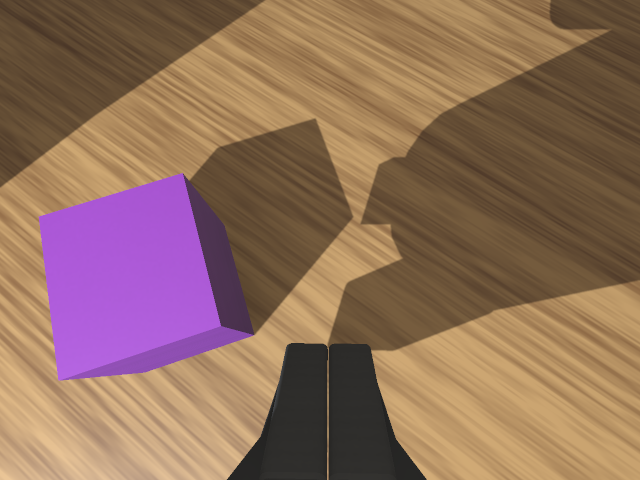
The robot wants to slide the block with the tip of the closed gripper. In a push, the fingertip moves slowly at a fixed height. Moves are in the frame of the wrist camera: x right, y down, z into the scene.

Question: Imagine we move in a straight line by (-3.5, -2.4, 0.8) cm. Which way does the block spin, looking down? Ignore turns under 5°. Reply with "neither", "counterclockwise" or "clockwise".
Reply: counterclockwise

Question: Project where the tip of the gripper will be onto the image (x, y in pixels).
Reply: (176, 253)

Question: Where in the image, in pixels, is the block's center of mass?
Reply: (161, 284)

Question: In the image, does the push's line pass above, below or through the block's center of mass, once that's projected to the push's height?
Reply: Above it

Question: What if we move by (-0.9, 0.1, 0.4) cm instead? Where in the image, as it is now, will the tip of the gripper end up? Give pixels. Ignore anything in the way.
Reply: (289, 366)
